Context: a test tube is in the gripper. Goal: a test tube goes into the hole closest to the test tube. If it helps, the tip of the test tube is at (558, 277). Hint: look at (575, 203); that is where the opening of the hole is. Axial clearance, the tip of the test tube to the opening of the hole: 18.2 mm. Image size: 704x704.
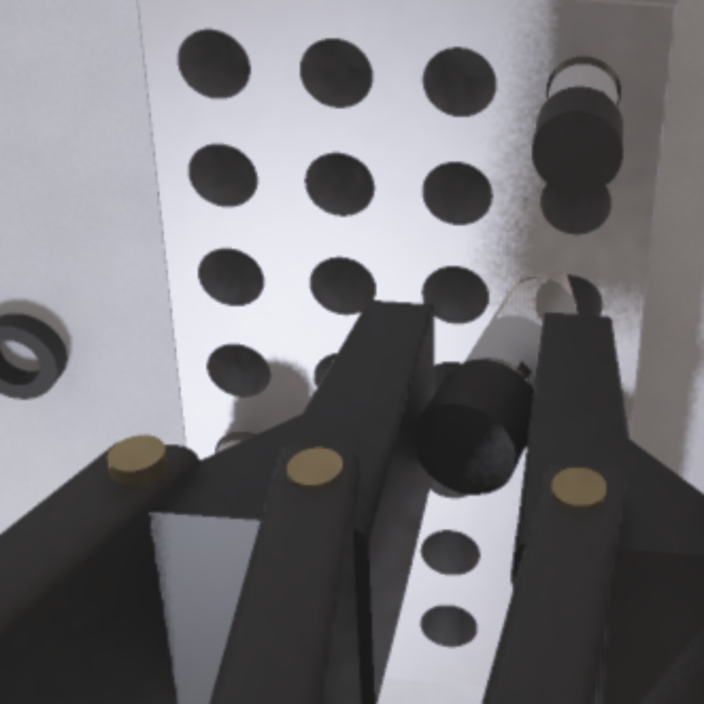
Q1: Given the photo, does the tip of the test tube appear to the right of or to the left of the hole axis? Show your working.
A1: Tip at (558, 277), hole at (575, 203)
Gap along the axis ≈ 18.2 mm
Pushed straight in, it lands at (565, 214)
Its miss has a component of 8.6 px left
Scale that way ≈ 6.76 px/mm
Offset = 8.6 / 6.76 = 1.3 mm
Answer: left
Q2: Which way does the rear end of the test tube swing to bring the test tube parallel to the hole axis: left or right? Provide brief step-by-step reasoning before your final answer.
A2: Tip at (558, 277)
30 mm back along its center line: (487, 407)
If it were straight, that would be at (542, 418)
The difference has a component of 56.6 px left
At about 9.19 px/mm, that's 56.6 / 9.19 = 6.2 mm
Its rear end leans asin(6.2 / 30) = 12° that way, so its tip points right
Answer: right
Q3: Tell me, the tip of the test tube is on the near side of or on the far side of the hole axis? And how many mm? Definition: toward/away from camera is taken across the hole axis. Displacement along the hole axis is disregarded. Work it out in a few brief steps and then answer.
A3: Tip at (558, 277), hole at (575, 203)
Gap along the axis ≈ 18.2 mm
Pushed straight in, it lands at (565, 214)
Its miss has a component of 12.6 px to the far side
Scale that way ≈ 6.02 px/mm
Offset = 12.6 / 6.02 = 2.1 mm
Answer: far side, 2.1 mm
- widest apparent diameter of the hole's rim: 72 px
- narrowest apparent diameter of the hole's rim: 64 px
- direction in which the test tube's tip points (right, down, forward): [0.26, -0.38, 0.89]
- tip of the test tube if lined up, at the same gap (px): (569, 264)
